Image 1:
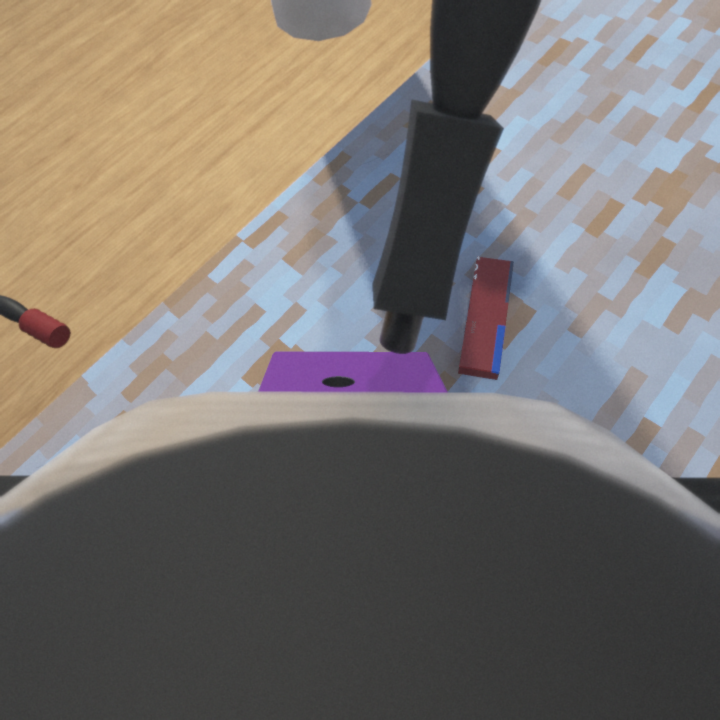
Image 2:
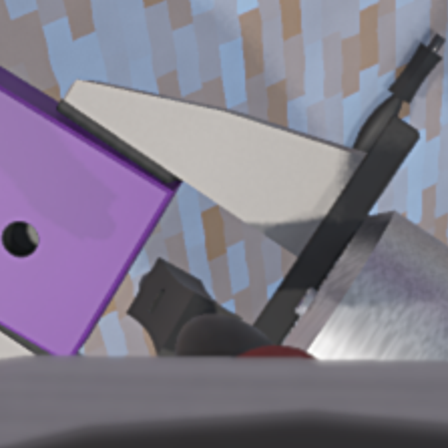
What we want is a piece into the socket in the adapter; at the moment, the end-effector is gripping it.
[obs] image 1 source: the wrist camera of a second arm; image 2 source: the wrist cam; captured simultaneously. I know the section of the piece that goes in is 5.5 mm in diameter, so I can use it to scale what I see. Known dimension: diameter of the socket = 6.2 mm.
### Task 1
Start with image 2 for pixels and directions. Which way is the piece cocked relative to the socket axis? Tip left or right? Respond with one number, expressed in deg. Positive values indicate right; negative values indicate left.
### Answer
-19
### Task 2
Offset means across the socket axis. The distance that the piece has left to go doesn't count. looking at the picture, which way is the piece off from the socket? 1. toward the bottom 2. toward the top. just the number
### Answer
1
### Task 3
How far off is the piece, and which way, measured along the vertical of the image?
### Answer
5 mm toward the bottom
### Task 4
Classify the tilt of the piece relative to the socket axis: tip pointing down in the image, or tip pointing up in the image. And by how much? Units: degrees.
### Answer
1 degree up
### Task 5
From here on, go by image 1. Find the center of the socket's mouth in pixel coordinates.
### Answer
(338, 381)
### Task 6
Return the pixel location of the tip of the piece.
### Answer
(397, 344)
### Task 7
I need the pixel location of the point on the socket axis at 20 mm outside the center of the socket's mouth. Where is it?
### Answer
(338, 280)
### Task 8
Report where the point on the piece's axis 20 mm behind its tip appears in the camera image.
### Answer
(429, 215)
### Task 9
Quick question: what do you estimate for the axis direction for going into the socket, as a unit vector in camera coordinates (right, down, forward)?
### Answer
[-0.01, 0.95, 0.30]
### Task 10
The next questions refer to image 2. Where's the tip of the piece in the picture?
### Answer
(154, 286)
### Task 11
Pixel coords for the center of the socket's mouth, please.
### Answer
(20, 239)
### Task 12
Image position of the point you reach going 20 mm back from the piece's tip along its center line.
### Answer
(180, 315)
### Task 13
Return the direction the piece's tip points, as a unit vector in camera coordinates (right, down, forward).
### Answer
[-0.32, -0.22, 0.92]
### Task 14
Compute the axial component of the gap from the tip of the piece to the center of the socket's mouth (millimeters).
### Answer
15
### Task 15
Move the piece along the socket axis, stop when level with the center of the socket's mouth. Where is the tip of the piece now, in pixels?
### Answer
(166, 269)
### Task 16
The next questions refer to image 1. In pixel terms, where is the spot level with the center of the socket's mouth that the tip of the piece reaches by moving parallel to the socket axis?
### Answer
(394, 433)
